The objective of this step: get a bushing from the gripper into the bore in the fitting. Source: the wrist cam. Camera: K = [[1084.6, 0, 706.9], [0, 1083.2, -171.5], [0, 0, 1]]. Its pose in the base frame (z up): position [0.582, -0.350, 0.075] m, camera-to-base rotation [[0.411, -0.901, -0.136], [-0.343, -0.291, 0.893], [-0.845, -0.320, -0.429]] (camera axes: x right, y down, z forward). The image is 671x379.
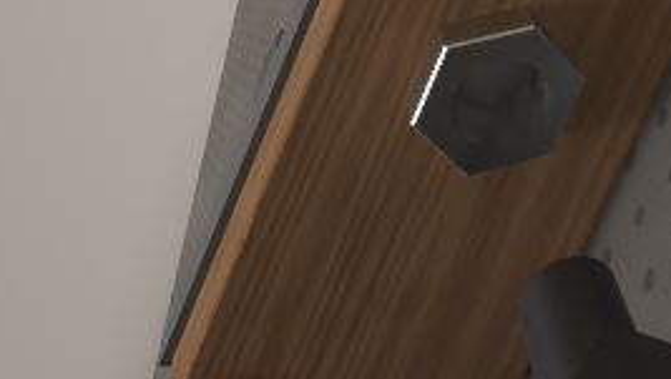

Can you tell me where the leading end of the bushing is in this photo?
(567, 299)
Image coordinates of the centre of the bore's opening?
(500, 103)
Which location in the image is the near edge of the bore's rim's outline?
(487, 62)
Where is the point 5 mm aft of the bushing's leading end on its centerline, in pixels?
(579, 333)
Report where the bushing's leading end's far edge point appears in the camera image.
(580, 336)
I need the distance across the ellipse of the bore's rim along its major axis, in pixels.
102
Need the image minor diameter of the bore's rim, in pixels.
83
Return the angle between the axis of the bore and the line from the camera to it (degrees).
33
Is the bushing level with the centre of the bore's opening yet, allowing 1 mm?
No
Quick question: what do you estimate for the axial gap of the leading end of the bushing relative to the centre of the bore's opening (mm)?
41.8
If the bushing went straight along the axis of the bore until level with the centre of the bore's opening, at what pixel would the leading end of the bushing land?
(499, 94)
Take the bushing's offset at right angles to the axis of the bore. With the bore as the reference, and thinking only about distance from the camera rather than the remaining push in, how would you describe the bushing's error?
Closer to the camera than the target
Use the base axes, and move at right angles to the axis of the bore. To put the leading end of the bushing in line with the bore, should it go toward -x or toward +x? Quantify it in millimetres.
1.2 mm -x
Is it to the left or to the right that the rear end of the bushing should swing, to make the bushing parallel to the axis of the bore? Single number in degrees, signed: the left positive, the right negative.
0
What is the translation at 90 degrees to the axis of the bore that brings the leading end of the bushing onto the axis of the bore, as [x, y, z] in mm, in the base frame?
[-1.2, 0.0, -0.7]
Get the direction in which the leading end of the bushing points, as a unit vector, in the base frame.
[0.00, 1.00, 0.00]
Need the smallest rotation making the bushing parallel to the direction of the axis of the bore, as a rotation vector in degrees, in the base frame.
[0, 0, 0]
